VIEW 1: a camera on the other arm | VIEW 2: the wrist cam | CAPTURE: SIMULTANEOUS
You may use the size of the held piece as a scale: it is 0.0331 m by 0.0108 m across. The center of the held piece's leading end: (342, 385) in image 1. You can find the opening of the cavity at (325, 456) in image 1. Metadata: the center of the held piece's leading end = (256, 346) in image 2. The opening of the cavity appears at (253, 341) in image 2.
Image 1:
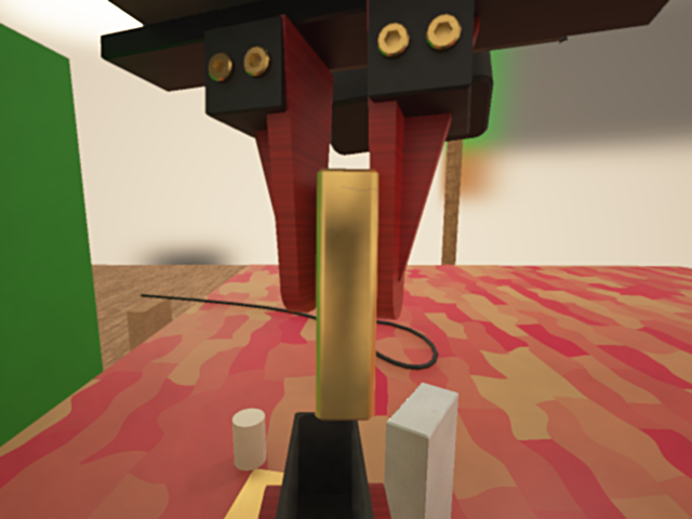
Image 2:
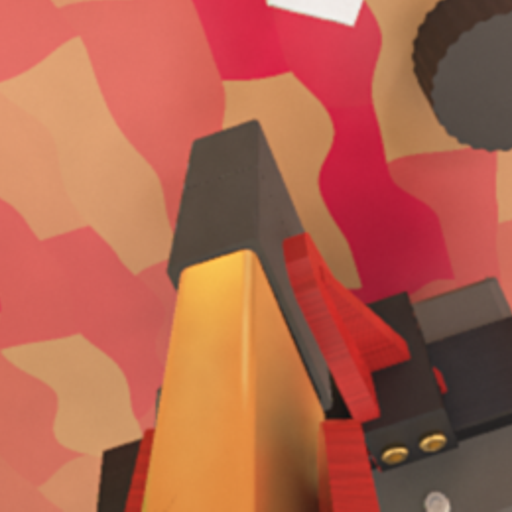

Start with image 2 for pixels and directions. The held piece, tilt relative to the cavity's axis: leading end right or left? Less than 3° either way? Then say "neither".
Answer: neither
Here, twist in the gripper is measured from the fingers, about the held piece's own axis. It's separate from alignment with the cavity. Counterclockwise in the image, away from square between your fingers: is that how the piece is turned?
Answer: Yes
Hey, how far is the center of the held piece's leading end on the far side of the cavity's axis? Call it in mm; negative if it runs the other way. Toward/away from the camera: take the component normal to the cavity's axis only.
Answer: -9.6
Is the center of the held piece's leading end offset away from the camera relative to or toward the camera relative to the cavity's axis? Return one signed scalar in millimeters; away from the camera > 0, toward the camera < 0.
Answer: -9.6
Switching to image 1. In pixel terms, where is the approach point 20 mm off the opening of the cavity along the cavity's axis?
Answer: (326, 358)
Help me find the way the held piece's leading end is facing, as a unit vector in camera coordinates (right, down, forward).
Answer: [-0.01, 1.00, 0.06]
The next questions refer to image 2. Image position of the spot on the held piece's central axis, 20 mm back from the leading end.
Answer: (255, 478)
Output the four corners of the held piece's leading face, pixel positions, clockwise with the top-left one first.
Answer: (184, 270), (249, 249), (320, 413), (261, 432)
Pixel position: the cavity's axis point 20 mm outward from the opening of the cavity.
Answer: (252, 453)
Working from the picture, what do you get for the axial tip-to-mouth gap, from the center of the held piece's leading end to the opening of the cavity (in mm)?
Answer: 10.9 mm
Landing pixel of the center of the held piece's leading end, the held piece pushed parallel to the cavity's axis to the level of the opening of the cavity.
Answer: (256, 293)
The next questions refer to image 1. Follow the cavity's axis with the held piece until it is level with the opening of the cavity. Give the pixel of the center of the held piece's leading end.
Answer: (342, 432)
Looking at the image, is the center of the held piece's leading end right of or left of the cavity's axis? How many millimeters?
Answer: Right, 3.5 mm
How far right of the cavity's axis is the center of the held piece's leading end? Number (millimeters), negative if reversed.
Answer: 3.5
